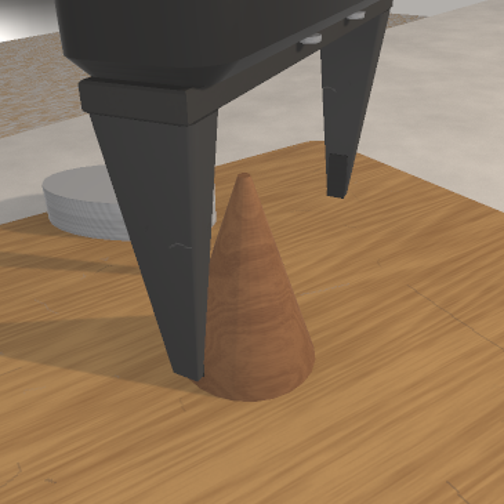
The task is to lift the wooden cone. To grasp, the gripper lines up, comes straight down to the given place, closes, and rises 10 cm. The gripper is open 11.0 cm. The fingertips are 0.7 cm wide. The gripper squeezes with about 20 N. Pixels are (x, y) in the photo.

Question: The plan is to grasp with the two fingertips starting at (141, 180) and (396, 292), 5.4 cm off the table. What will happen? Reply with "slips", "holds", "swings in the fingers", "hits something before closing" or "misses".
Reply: holds
